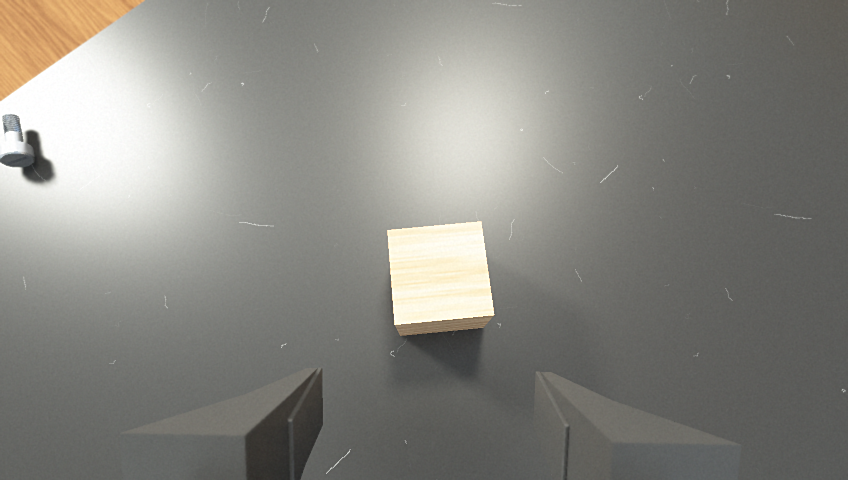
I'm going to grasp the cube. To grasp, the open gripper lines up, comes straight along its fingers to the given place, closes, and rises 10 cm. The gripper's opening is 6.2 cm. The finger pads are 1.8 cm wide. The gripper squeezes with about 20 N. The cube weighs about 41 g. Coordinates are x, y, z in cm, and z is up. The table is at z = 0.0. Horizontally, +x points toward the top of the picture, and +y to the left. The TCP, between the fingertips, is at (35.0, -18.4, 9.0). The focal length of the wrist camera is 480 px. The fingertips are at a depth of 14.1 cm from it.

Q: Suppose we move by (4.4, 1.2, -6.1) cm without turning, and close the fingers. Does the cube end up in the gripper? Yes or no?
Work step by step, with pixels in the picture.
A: Open fingertips: (331, 289) and (471, 291)
Their height above the table: 2.9 cm
Way in: a finger hits the cube at (475, 316).
Answer: No
